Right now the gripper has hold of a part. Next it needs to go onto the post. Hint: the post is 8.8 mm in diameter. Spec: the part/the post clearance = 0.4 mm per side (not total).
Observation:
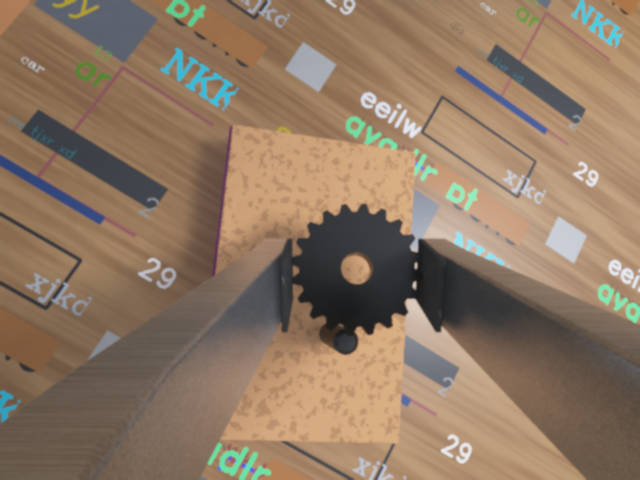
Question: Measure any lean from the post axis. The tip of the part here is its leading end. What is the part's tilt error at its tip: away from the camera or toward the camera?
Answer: The tip is off by 11° away from the camera.

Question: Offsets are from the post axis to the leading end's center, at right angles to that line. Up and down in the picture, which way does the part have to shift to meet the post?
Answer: Down
